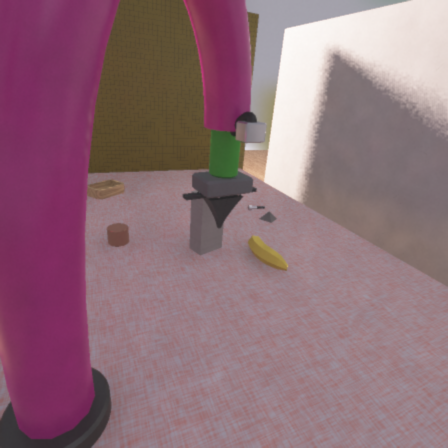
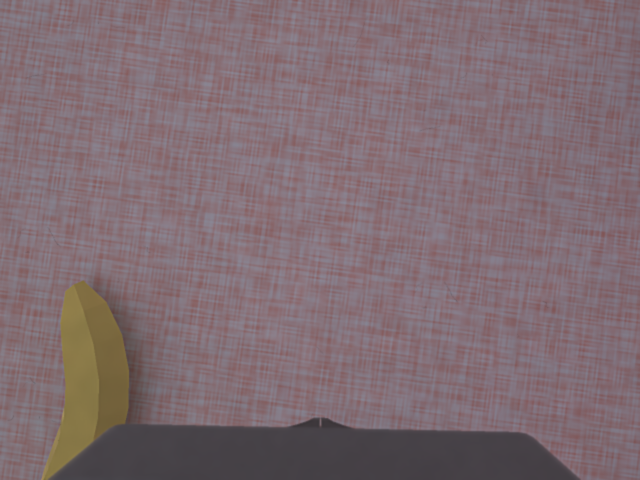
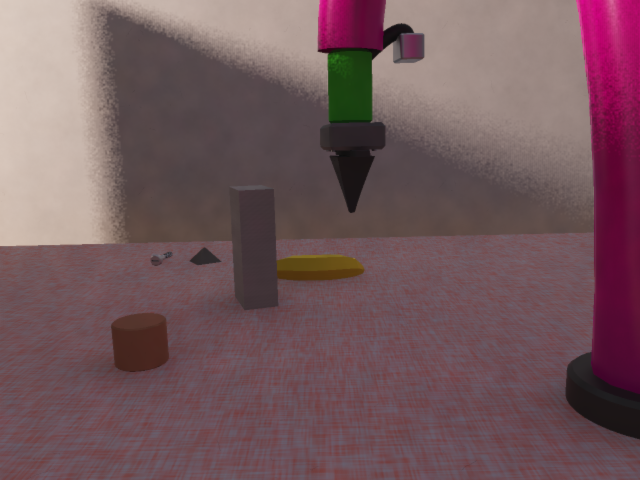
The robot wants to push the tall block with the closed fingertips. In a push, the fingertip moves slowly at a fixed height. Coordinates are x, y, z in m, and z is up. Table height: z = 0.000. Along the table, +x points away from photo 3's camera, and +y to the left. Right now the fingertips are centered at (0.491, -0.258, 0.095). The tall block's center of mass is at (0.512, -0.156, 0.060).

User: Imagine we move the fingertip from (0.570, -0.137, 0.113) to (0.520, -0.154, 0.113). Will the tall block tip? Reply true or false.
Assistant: true
